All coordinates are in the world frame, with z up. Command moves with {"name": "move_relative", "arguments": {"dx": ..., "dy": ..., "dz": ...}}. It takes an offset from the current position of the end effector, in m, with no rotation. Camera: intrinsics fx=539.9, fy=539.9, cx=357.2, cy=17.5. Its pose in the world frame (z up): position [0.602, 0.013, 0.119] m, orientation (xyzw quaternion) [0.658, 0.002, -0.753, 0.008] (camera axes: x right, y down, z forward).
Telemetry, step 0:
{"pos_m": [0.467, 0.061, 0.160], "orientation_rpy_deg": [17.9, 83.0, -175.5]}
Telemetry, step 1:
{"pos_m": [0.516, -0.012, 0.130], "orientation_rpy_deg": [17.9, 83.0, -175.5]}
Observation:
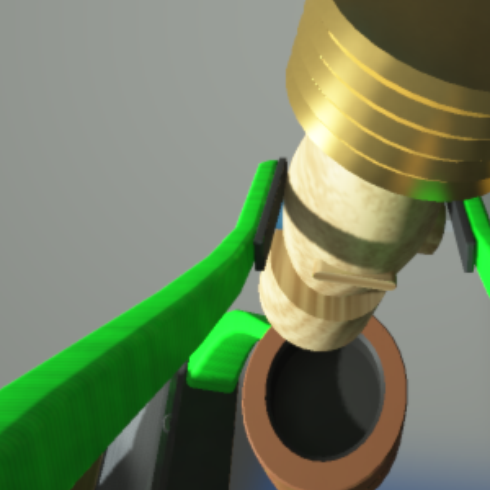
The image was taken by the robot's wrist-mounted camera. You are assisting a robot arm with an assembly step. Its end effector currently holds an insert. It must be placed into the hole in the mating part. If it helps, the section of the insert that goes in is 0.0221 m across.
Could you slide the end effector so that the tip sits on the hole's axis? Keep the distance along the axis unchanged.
{"name": "move_relative", "arguments": {"dx": 0.005, "dy": -0.005, "dz": -0.001}}
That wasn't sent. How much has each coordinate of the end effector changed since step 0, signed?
[0.049, -0.073, -0.030]
